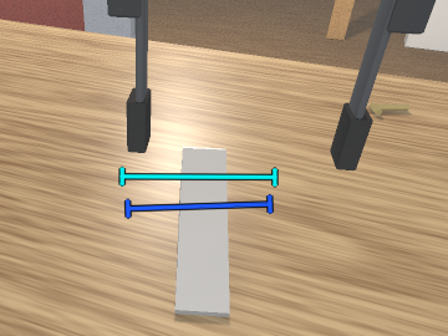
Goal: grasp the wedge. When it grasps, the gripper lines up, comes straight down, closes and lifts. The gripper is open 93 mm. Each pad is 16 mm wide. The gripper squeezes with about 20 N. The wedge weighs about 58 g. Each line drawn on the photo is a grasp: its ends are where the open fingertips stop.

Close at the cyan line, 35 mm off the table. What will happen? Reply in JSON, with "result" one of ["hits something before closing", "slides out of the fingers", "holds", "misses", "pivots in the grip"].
{"result": "misses"}
